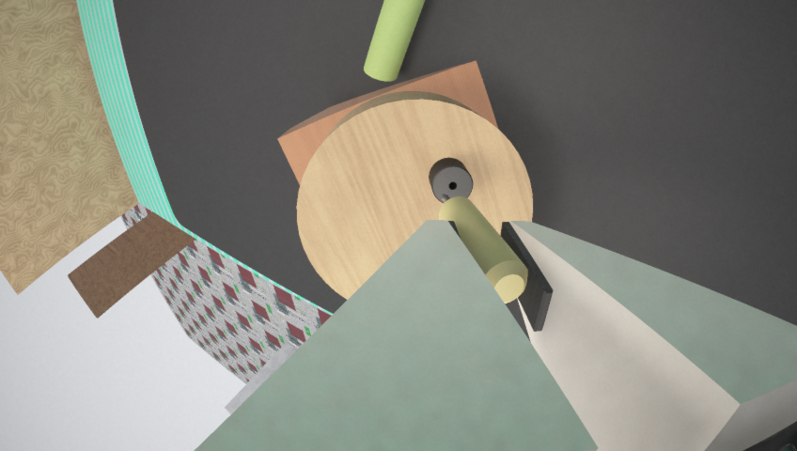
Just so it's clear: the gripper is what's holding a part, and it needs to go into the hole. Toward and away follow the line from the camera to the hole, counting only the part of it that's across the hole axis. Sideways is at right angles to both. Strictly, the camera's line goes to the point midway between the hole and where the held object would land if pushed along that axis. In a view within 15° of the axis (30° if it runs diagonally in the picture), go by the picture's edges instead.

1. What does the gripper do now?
Tilt the part's tail end 6° left and 3° toward the camera, pivoting on its tip. Move the part 0.0039 m right and 0.0008 m toward the camera. Then guide it straight in.
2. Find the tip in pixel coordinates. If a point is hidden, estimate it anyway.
(442, 194)
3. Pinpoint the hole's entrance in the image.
(452, 185)
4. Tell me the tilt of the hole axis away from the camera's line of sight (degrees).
21°
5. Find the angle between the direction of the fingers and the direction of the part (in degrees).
7°
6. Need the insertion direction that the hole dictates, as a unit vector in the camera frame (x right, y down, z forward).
[-0.03, -0.42, 0.91]
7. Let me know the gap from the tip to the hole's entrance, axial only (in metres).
0.0012 m
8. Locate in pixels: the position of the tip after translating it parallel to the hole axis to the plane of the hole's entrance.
(442, 192)
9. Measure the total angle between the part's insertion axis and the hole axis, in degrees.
7°
